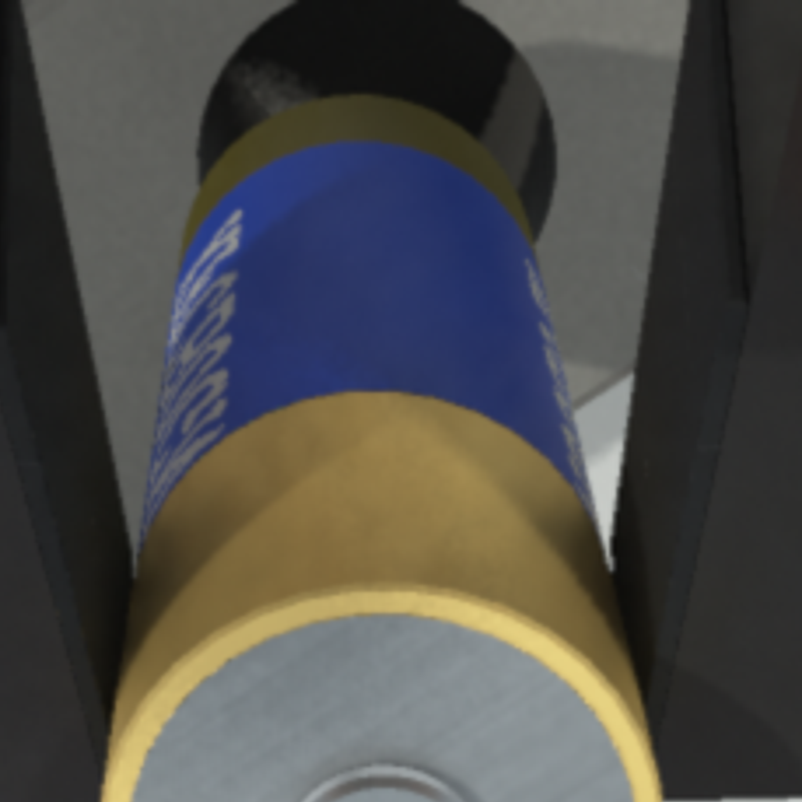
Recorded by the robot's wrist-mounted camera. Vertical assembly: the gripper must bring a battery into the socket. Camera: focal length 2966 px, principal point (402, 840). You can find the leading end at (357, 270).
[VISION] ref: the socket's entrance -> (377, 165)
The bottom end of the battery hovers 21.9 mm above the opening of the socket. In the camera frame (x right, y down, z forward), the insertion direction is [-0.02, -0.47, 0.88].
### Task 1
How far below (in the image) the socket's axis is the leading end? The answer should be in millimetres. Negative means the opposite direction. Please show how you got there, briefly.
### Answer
Leading end at (357, 270), socket at (377, 165)
Gap along the axis ≈ 21.9 mm
Pushed straight in, it lands at (355, 159)
Its miss has a component of 5.7 px up in the image
Scale that way ≈ 17.03 px/mm
Offset = 5.7 / 17.03 = 0.3 mm
=> -0.3
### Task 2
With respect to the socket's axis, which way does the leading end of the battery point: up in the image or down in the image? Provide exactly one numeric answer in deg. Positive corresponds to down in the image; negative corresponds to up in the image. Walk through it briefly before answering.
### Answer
Leading end at (357, 270)
50 mm back along its center line: (374, 662)
If it were straight, that would be at (365, 673)
The difference has a component of 11.0 px up in the image
At about 24.86 px/mm, that's 11.0 / 24.86 = 0.4 mm
Its tail end leans asin(0.4 / 50) = 0° that way
=> 0
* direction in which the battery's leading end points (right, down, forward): [-0.03, -0.46, 0.89]
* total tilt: 1°
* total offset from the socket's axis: 1.3 mm
